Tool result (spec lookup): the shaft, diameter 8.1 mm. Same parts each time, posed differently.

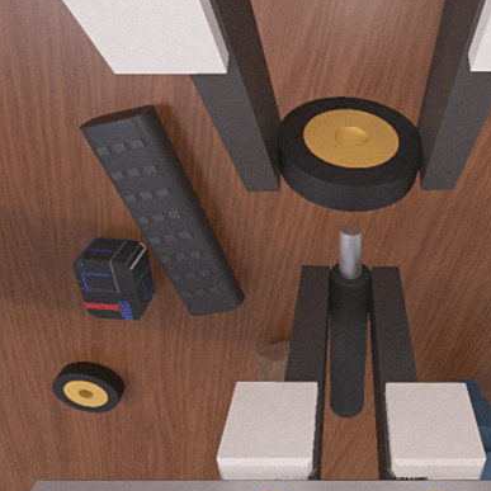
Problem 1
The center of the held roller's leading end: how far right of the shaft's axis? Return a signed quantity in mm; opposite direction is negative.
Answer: -1.5
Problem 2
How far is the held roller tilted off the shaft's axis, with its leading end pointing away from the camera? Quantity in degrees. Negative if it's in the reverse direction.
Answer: +15
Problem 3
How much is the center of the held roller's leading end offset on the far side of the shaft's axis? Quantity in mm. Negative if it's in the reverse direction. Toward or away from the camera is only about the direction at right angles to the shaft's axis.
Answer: -2.1
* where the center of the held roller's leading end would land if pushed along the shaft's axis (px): [347, 232]
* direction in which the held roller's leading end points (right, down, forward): [-0.10, 0.67, 0.74]

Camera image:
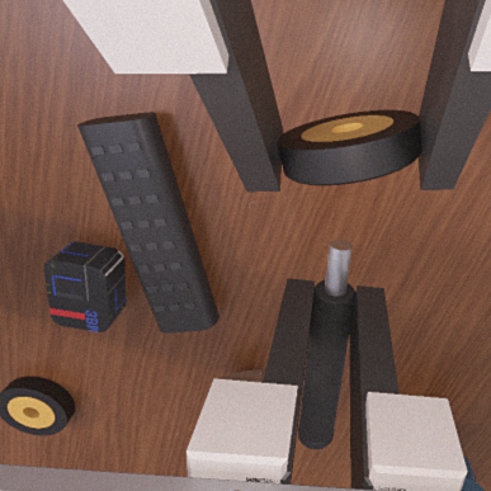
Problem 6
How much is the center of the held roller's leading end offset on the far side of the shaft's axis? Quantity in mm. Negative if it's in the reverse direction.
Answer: -3.5
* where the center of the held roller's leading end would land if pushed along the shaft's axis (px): [340, 249]
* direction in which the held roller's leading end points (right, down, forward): [0.16, 0.89, 0.43]

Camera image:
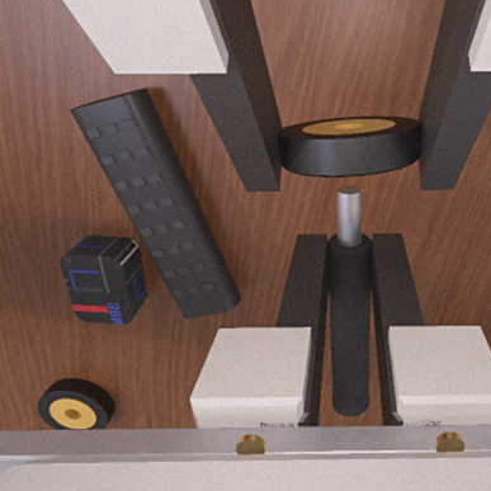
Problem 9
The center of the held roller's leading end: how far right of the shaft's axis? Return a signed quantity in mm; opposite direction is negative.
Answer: +0.6
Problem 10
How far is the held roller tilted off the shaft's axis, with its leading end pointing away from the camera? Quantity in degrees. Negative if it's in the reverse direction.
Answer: -5
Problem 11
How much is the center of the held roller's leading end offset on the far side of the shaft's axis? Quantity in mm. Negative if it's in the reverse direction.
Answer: -1.3
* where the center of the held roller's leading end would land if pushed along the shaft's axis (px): [351, 191]
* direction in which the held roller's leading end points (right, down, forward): [0.06, 0.93, 0.37]
